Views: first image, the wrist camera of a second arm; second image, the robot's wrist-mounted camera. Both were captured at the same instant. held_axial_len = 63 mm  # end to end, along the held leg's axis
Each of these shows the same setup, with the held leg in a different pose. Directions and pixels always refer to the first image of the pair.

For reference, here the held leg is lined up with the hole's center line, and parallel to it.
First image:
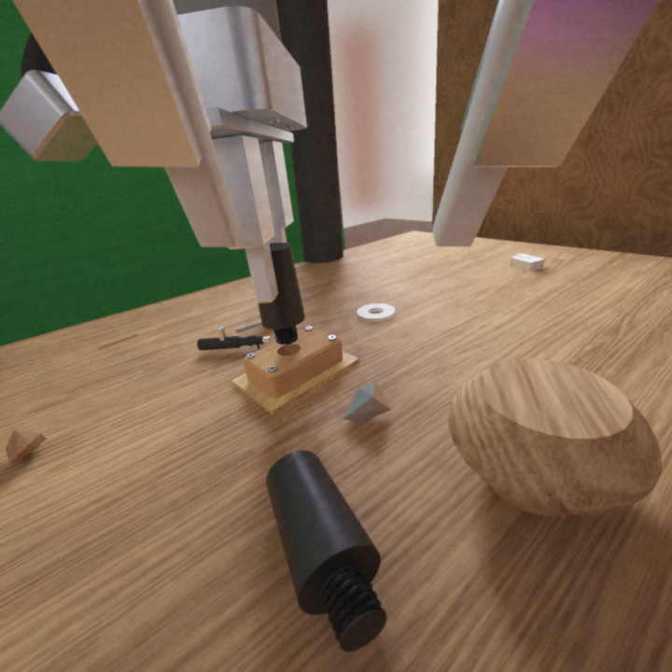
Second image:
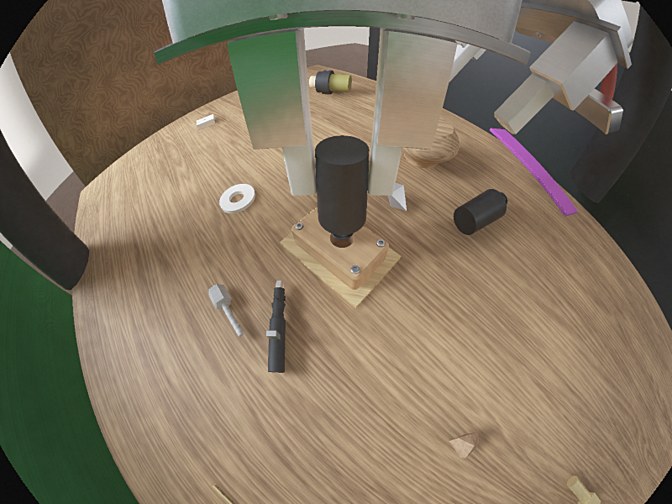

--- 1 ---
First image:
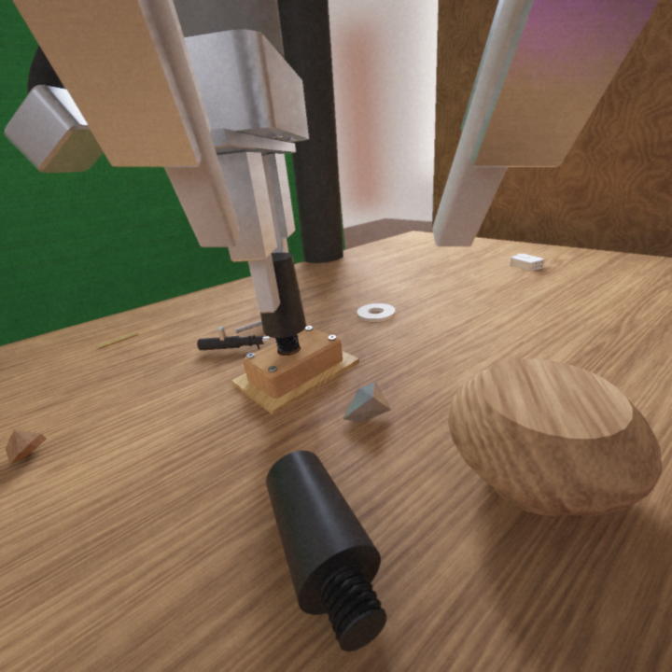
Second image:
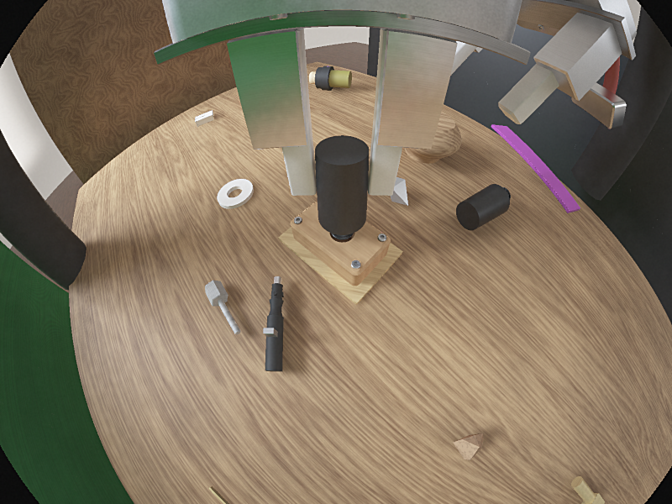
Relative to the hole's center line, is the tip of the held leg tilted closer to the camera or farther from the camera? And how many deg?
0 degrees
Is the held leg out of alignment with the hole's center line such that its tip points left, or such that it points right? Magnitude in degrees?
0 degrees
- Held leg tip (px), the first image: (288, 347)
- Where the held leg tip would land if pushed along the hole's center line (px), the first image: (289, 349)
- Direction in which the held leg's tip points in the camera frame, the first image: [0.10, 0.89, 0.45]

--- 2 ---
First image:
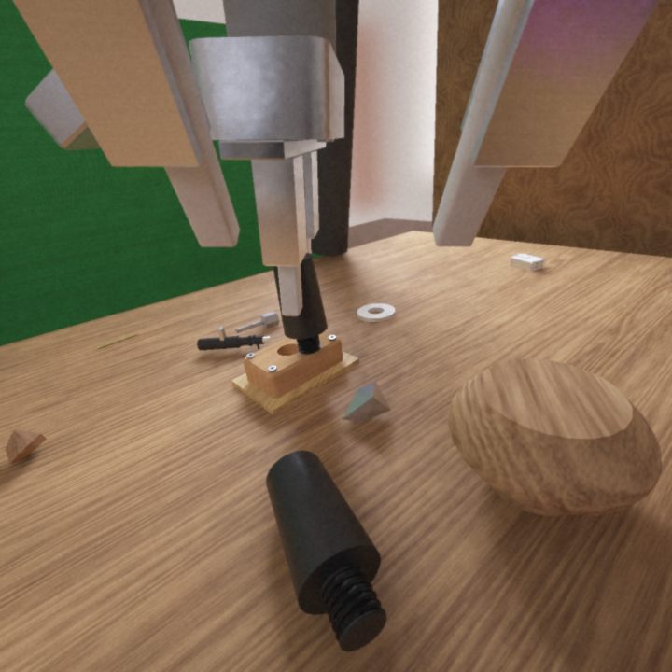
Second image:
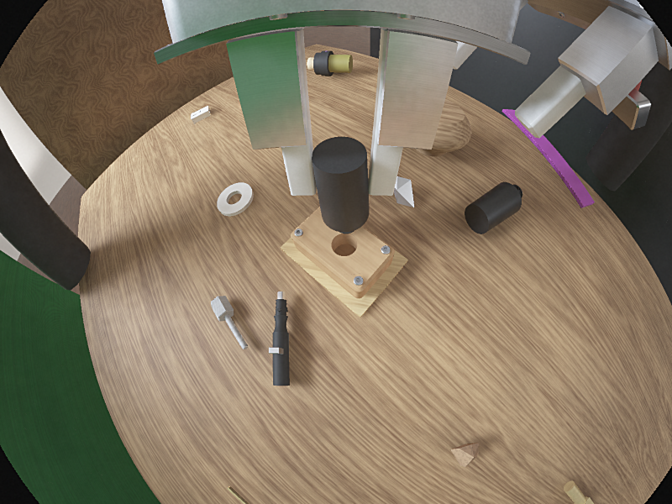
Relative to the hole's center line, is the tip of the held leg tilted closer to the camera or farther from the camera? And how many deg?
Closer, 1 degree
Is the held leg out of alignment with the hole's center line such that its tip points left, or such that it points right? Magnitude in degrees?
Right, 2 degrees
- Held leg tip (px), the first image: (309, 349)
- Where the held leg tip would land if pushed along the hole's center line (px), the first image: (309, 349)
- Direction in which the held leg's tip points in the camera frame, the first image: [0.14, 0.89, 0.43]
